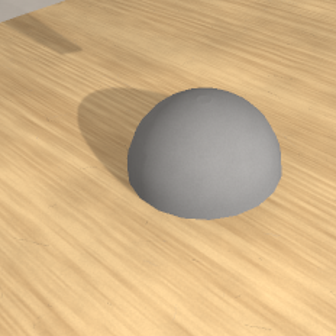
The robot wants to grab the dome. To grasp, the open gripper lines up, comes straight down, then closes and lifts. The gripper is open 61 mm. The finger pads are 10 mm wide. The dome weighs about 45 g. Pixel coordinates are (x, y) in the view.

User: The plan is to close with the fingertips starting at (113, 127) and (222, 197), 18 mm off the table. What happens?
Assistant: It slips out as the fingers close.
